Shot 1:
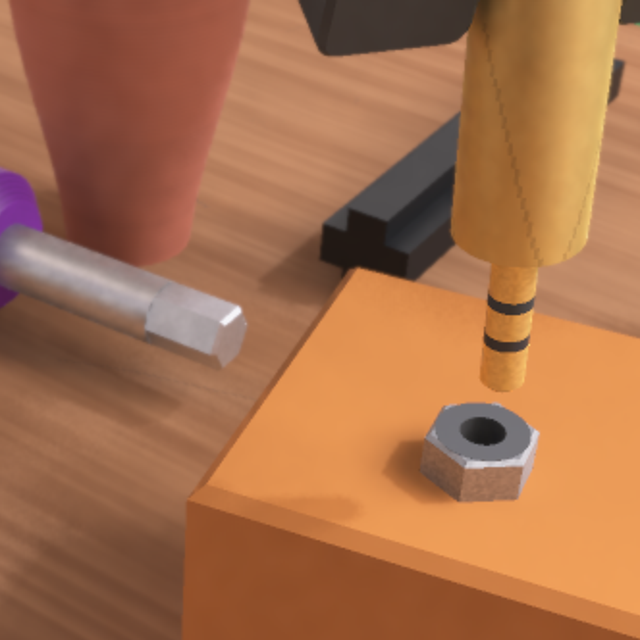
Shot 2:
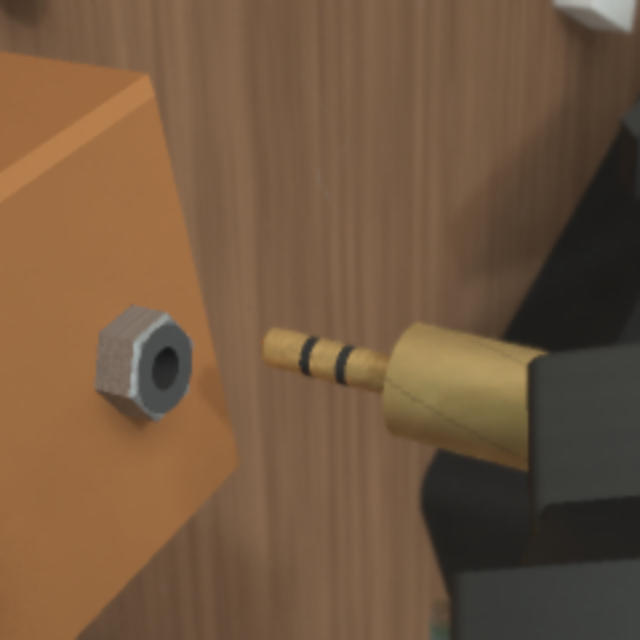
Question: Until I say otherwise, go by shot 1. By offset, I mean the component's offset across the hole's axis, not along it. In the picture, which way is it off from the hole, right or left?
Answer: right
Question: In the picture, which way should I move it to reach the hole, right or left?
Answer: left
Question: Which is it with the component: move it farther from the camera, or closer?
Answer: Move it farther from the camera, 4.6 mm.
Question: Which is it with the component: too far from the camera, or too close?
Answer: Too close to the camera, 4.6 mm.
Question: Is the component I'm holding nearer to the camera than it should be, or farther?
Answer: It's nearer than it should be.
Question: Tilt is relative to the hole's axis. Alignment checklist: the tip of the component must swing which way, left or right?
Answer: left
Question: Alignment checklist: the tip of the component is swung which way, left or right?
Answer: right
